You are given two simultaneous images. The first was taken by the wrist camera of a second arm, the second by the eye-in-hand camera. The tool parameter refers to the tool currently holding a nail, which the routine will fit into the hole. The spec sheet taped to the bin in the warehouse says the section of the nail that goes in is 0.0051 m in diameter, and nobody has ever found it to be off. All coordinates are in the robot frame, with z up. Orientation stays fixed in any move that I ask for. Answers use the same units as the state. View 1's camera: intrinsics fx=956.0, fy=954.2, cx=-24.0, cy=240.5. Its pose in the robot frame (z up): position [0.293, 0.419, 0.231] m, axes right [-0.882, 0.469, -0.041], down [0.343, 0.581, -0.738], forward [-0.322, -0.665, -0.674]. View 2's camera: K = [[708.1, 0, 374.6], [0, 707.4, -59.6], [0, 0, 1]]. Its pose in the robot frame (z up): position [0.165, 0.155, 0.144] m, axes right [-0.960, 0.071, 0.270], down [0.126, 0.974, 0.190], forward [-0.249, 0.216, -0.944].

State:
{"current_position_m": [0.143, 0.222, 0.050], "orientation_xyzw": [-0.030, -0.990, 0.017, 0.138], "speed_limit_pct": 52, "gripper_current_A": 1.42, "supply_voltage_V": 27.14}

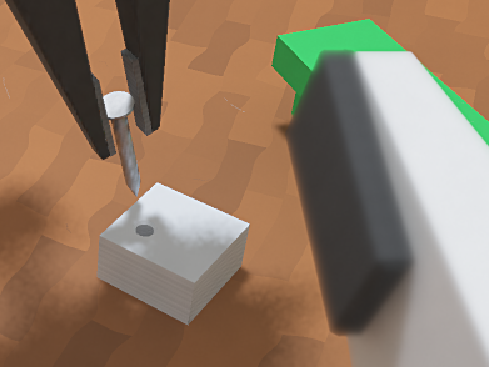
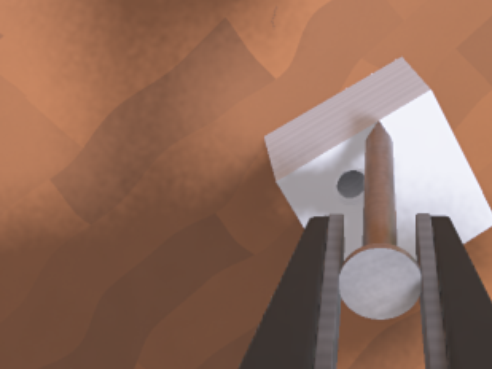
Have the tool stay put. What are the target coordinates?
[0.143, 0.222, 0.050]
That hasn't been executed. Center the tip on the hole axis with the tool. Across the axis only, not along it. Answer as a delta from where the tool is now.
[0.006, 0.013, 0.000]
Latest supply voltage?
27.14 V
